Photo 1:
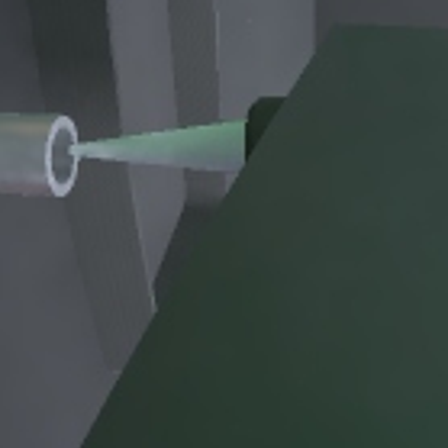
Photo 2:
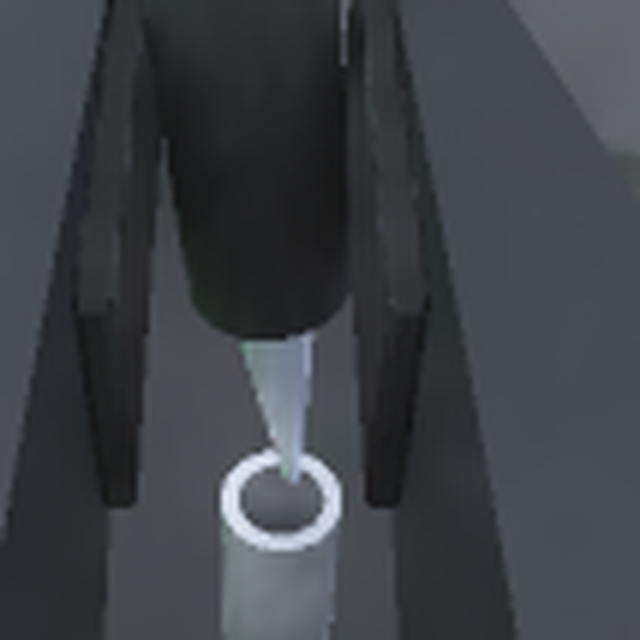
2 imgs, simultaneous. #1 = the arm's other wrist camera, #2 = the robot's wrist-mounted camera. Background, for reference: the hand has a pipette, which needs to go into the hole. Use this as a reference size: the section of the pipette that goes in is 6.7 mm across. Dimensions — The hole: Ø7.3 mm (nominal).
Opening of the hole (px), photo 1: [62, 156]
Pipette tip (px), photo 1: [71, 150]
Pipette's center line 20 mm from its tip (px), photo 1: [218, 147]
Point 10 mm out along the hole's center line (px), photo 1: [136, 159]
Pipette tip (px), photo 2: [291, 476]
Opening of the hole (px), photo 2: [281, 499]
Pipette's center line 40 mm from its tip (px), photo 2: [254, 125]
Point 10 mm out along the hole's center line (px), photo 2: [283, 429]
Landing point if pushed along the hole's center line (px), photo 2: [291, 478]
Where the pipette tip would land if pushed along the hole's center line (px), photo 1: [70, 150]
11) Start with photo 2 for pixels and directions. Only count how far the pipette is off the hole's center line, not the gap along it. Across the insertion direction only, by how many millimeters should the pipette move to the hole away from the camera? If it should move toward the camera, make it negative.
-2.2 mm
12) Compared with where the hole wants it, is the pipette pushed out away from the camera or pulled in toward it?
Pushed out
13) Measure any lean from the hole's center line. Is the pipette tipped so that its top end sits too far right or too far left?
left
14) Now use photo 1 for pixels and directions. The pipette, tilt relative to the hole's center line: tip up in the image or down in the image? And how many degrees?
Down, 3 degrees
